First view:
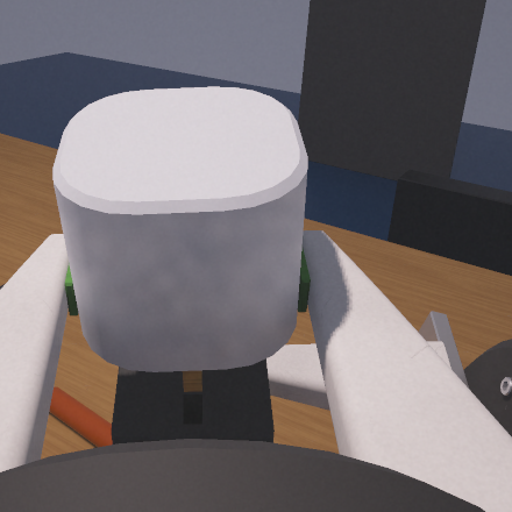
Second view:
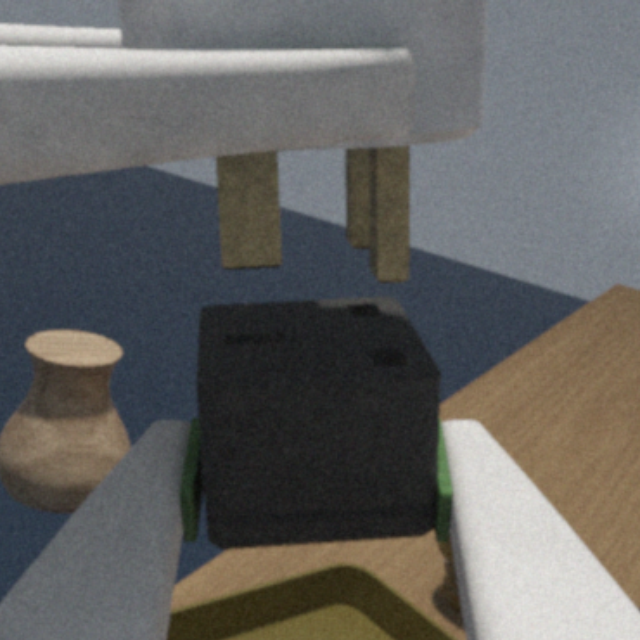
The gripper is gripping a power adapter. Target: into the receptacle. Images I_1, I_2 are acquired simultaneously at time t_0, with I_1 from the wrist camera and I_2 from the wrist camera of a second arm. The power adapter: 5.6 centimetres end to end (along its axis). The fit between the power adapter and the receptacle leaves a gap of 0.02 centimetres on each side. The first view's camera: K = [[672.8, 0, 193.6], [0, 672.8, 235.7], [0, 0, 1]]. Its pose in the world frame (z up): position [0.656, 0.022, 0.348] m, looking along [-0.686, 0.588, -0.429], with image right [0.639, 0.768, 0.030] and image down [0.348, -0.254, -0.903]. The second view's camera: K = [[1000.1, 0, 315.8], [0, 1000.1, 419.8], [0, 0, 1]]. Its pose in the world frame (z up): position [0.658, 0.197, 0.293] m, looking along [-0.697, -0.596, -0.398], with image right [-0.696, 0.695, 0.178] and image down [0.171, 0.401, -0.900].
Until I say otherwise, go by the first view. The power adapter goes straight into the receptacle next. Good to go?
Yes. It's lined up and straight, so guide it straight in.
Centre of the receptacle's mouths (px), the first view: x=192, y=383
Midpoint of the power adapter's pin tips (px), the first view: x=192, y=353
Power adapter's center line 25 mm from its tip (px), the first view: x=187, y=269
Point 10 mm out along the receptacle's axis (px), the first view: x=192, y=354
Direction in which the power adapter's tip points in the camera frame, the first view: [0.04, 0.80, 0.60]
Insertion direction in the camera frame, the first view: [0.01, 0.80, 0.60]
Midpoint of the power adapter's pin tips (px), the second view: x=306, y=263
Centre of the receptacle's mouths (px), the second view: x=308, y=335
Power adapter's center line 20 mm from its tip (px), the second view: x=301, y=111
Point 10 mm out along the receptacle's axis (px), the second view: x=306, y=266
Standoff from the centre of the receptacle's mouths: 10 mm
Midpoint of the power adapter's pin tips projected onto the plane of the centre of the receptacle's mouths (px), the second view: x=308, y=335
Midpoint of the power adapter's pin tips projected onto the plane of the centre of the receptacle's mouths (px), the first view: x=192, y=383
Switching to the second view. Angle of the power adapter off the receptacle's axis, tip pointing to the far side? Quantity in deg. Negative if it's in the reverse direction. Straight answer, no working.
-2
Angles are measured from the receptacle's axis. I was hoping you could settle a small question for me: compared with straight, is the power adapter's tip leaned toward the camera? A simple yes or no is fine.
Yes
